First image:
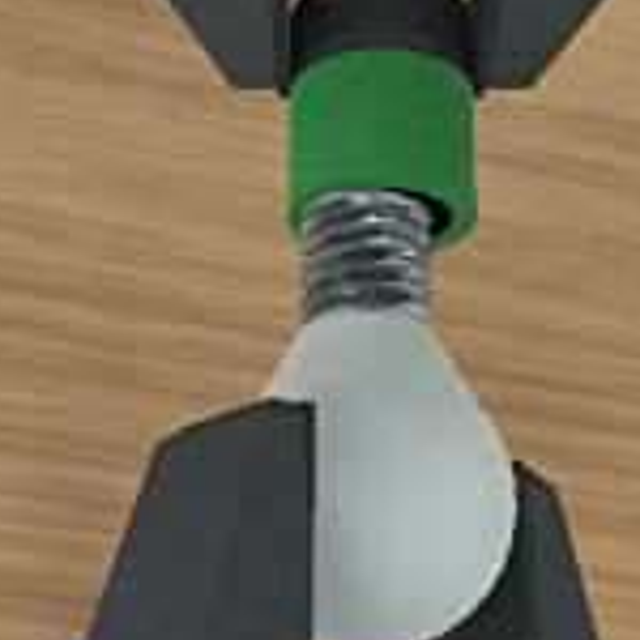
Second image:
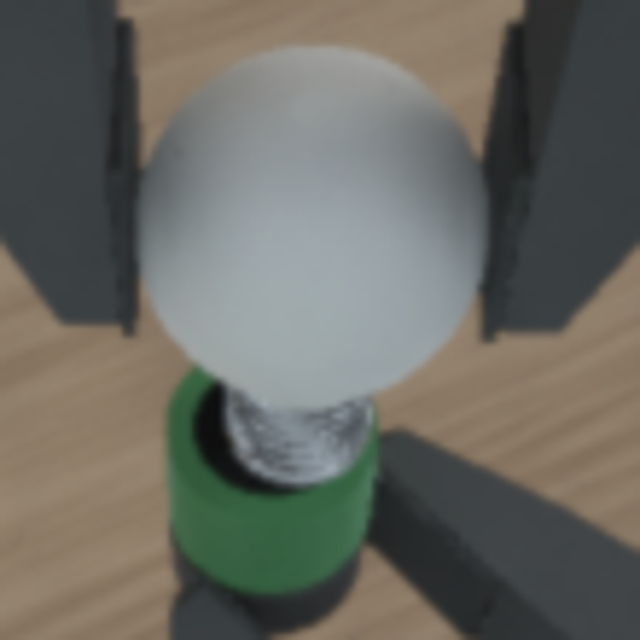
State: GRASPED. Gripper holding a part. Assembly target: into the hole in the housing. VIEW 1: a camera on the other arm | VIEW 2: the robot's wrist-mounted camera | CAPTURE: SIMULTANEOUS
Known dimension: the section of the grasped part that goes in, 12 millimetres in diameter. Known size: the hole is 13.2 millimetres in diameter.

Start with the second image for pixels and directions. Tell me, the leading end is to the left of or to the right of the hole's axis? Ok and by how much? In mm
2.2 mm right

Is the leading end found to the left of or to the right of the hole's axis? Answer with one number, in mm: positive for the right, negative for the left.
2.2

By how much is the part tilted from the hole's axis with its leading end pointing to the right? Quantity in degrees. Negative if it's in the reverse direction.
0

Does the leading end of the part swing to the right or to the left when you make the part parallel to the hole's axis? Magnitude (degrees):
0°

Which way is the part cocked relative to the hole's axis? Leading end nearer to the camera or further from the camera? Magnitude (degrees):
0°

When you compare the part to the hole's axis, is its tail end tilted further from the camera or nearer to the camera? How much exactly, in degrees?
0°

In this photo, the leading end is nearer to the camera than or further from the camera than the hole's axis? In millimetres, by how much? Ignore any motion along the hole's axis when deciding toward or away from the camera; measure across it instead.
0.2 mm further

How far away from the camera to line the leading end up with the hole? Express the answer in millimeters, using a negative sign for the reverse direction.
-0.2
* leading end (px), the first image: (364, 214)
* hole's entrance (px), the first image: (382, 219)
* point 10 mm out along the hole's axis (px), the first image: (383, 320)
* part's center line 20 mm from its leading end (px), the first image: (367, 424)
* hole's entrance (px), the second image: (271, 427)
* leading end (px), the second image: (298, 425)
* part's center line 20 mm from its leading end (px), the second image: (307, 283)
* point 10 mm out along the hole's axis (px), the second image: (274, 360)
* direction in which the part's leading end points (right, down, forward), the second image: [0.03, 0.47, 0.88]
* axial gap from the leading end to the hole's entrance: 0.2 mm
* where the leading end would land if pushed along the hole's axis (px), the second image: (298, 426)
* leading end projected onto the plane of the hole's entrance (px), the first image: (364, 212)
